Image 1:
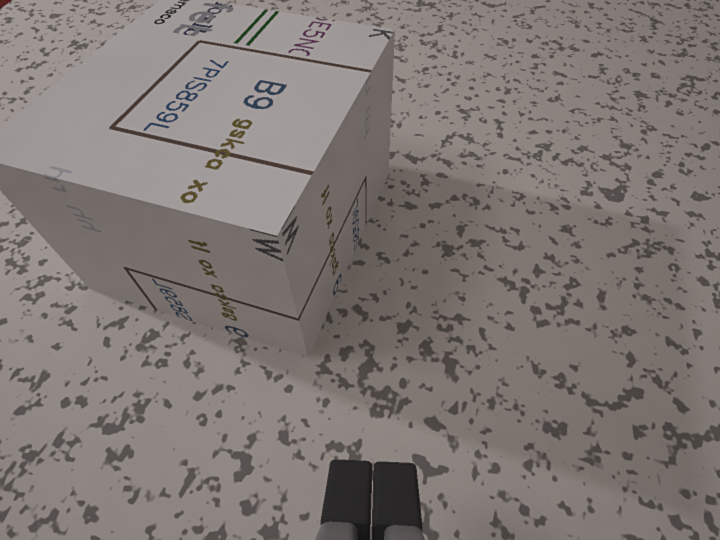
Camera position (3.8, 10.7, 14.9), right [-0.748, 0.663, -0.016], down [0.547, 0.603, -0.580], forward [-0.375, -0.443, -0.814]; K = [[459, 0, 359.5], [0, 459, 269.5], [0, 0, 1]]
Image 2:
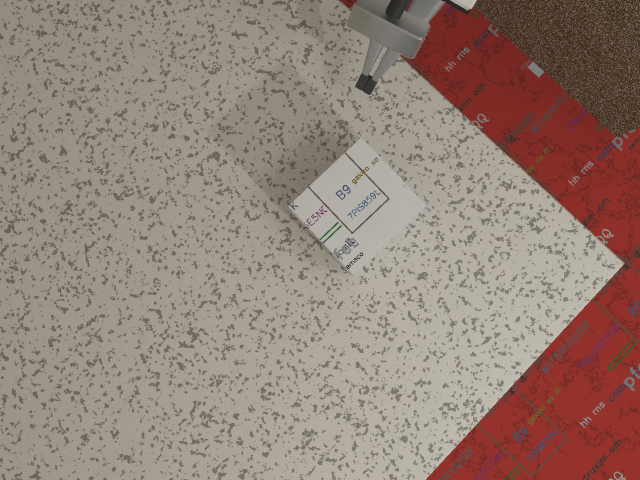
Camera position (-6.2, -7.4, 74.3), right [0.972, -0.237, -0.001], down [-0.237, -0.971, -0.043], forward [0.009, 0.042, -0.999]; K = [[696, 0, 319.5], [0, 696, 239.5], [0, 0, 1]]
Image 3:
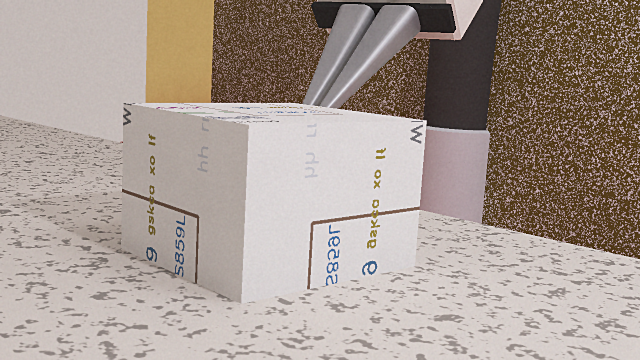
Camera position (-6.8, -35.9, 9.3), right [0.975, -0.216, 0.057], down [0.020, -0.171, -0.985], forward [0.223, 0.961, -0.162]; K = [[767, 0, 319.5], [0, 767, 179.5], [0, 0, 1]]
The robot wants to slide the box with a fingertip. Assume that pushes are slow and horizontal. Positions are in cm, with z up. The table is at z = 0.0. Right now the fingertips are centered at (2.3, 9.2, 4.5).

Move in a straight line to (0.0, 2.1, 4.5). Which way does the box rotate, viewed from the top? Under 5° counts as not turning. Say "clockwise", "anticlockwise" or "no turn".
no turn
